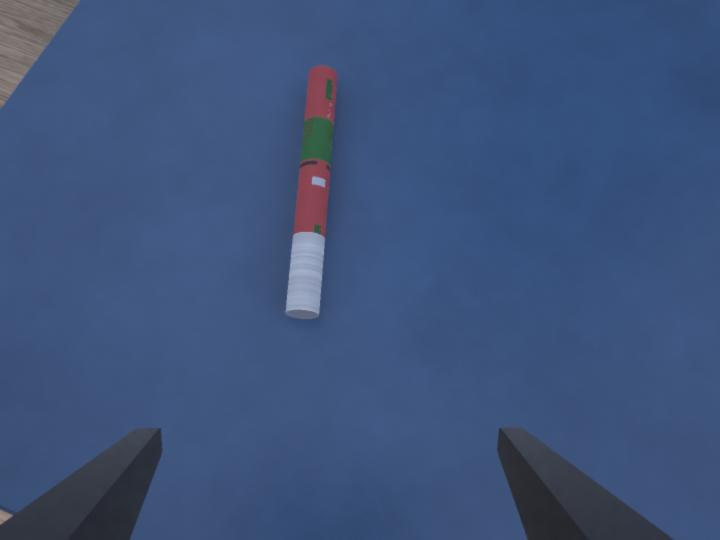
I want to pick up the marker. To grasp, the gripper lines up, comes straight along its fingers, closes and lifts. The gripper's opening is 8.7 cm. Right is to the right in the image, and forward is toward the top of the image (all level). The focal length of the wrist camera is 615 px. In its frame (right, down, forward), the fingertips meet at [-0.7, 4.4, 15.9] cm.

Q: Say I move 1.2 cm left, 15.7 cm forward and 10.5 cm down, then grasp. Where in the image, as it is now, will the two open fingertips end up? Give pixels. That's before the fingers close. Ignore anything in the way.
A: [226, 136] and [398, 139]

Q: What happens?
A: The fingers miss it, and close on air.
